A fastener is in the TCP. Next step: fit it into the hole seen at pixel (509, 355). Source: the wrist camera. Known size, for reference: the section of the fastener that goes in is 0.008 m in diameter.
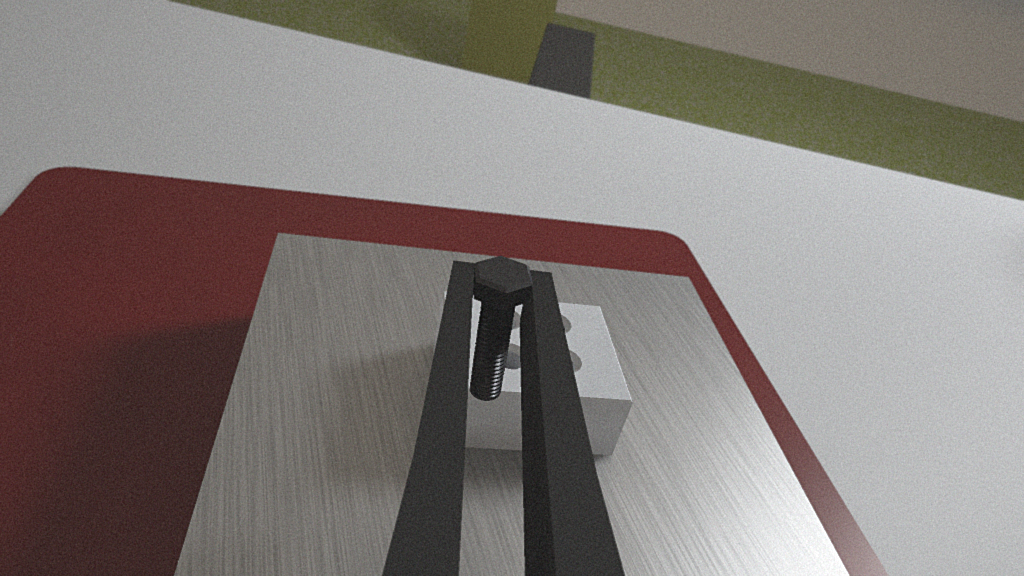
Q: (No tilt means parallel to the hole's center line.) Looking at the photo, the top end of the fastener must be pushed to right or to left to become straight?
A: right

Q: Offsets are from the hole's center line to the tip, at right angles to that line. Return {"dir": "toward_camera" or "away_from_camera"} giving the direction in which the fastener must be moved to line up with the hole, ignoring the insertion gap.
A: {"dir": "away_from_camera"}

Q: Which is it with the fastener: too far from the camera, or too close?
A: Too close to the camera, 29.9 mm.

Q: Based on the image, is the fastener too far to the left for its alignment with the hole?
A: Yes

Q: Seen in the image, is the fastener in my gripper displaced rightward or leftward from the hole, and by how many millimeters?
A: Leftward, 4.2 mm

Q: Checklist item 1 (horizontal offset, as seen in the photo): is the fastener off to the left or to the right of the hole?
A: Left
